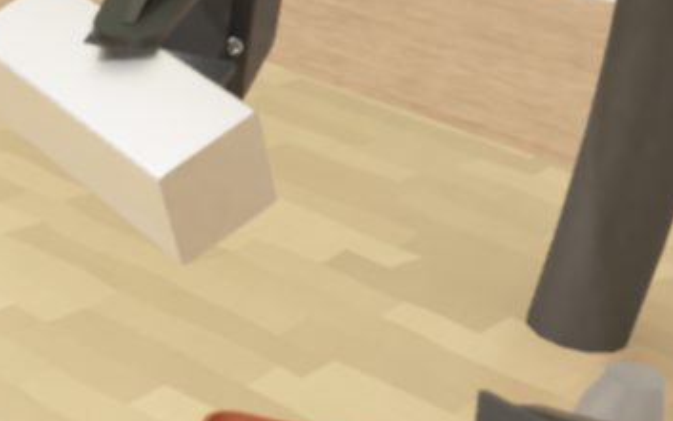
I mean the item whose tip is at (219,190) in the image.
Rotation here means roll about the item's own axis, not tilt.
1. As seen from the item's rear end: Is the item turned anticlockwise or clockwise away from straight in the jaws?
clockwise
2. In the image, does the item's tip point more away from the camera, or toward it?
toward
